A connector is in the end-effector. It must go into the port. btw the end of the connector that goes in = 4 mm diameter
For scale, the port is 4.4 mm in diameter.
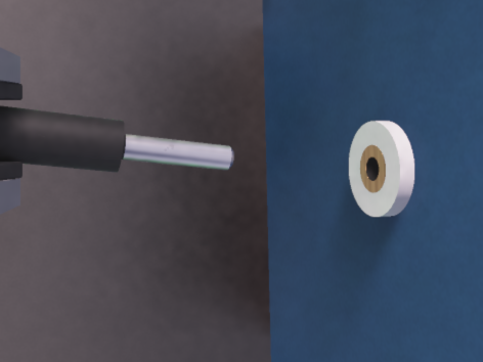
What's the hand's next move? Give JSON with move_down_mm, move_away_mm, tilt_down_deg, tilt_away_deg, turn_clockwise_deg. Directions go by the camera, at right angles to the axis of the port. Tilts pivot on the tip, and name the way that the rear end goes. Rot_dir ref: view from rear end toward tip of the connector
{"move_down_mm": 2.3, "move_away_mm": 2.7, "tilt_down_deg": 7, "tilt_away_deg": -1, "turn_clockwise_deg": 0}
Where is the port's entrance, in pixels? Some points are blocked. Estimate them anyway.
(372, 168)
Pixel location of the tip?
(231, 158)
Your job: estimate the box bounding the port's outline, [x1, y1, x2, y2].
[366, 156, 379, 180]
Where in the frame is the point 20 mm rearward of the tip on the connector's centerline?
(106, 145)
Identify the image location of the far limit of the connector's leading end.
(228, 158)
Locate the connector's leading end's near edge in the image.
(233, 158)
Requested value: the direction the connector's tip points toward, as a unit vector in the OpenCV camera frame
[0.94, 0.12, 0.33]
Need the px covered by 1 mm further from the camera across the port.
2.9
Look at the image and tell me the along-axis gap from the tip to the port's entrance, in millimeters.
28.2
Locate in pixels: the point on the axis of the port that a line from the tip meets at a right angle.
(226, 172)
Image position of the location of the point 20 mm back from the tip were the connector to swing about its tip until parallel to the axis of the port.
(106, 160)
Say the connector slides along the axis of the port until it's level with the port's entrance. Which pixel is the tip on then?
(380, 155)
